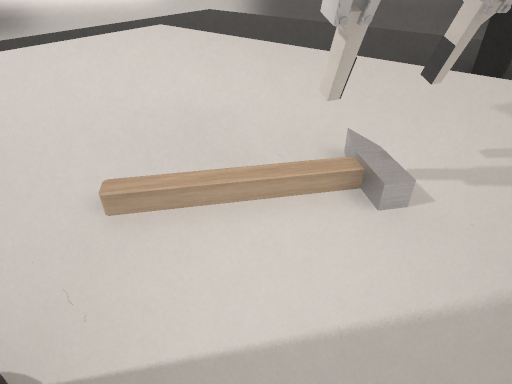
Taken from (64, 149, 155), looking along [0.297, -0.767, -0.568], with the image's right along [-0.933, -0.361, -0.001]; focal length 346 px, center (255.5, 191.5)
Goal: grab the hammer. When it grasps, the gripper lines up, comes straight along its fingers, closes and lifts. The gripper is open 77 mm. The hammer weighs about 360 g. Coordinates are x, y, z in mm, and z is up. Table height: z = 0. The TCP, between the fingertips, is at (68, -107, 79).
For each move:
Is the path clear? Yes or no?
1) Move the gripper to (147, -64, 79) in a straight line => Yes
